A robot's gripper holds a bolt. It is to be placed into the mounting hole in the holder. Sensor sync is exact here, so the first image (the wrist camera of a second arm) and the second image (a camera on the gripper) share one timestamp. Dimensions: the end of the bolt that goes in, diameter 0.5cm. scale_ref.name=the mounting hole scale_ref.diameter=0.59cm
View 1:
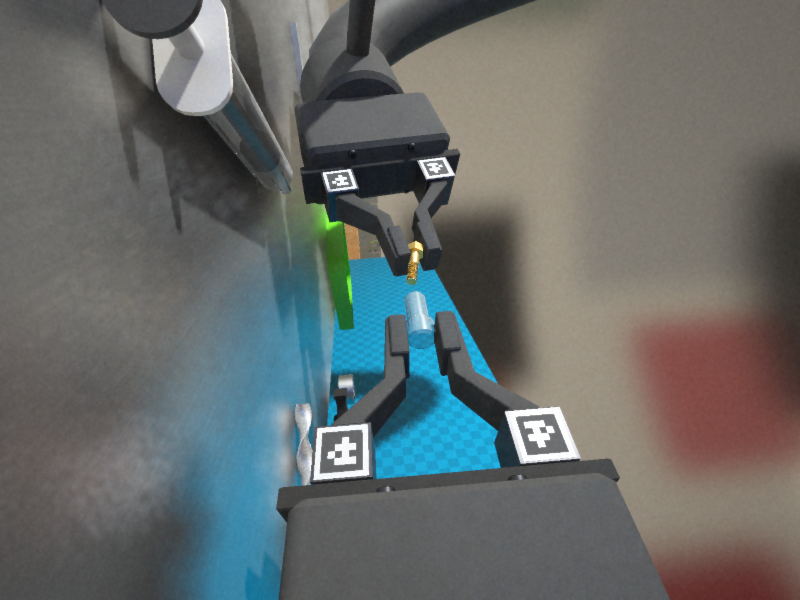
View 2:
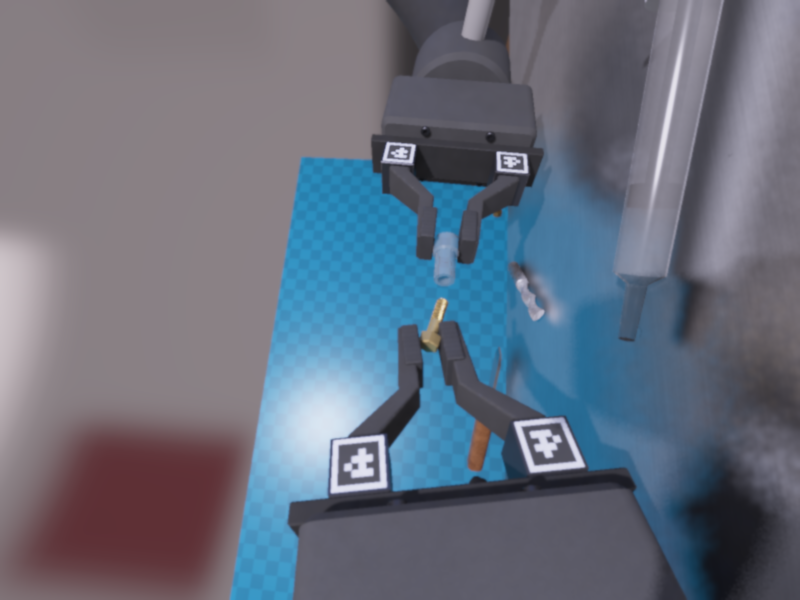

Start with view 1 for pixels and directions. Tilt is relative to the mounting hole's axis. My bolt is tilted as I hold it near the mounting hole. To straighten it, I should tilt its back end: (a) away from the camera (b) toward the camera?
a
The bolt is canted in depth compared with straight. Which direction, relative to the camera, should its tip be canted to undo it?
Toward the camera
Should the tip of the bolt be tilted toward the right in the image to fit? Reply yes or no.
yes
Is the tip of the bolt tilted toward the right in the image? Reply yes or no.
no
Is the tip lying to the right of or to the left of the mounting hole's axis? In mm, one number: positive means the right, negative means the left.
0.0
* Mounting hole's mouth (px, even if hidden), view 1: (414, 299)
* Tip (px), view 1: (411, 281)
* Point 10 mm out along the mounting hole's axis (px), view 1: (411, 283)
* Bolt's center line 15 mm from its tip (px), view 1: (414, 259)
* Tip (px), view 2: (442, 302)
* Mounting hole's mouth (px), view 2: (444, 280)
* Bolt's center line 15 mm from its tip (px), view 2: (433, 329)
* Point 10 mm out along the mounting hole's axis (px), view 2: (443, 298)
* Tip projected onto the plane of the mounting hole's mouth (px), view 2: (444, 280)
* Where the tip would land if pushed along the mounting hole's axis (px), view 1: (414, 299)
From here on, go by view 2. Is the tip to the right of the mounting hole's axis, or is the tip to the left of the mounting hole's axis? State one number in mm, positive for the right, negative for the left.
0.0
